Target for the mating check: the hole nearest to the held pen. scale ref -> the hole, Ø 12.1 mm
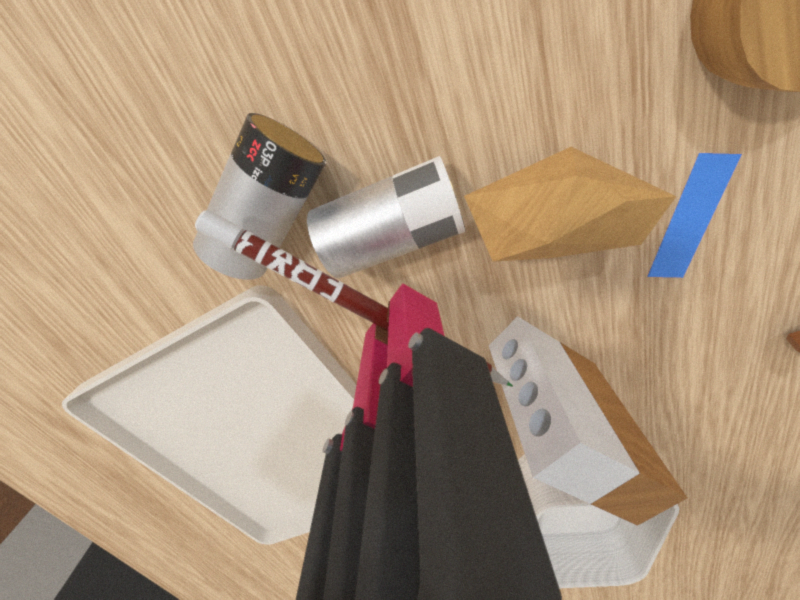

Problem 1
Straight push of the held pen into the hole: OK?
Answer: Yes. It's lined up and straight, so guide it straight in.
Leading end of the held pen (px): (512, 386)
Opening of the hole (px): (528, 393)
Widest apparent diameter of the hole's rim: 26 px
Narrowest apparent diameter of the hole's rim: 18 px
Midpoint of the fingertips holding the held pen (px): (400, 319)
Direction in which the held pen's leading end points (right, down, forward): [0.84, 0.47, 0.28]
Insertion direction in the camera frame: [0.84, 0.47, 0.28]
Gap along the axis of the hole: 9.4 mm
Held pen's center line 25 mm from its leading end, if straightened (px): (469, 362)
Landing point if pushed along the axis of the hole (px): (527, 394)
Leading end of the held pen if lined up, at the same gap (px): (512, 385)
